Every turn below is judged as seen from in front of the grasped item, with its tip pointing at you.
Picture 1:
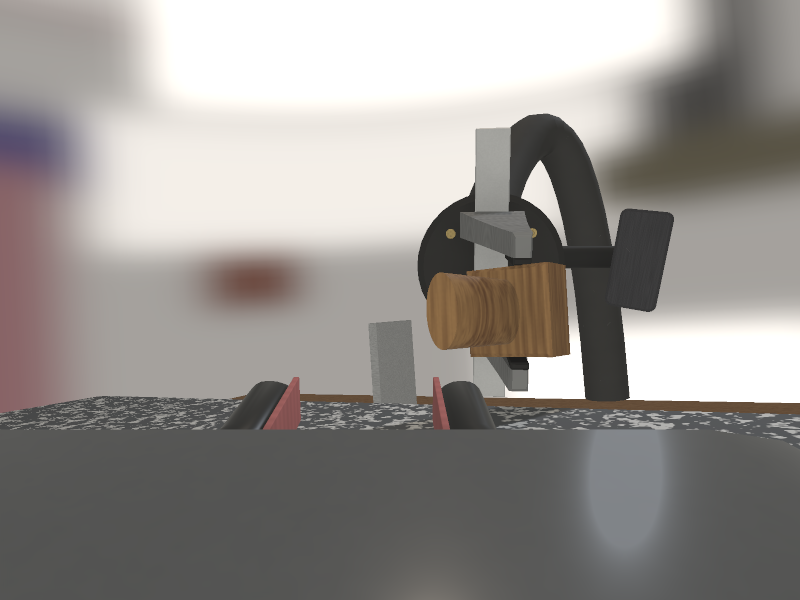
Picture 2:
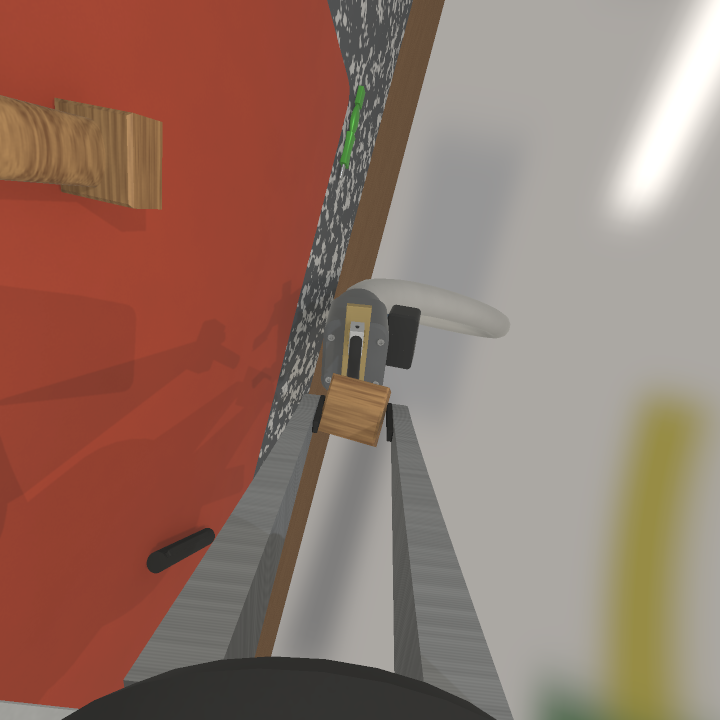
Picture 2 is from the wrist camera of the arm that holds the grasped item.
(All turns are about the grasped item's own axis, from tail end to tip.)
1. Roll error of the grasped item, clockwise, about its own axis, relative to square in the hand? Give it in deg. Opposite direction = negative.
-9

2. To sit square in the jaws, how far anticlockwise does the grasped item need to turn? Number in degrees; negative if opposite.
-9
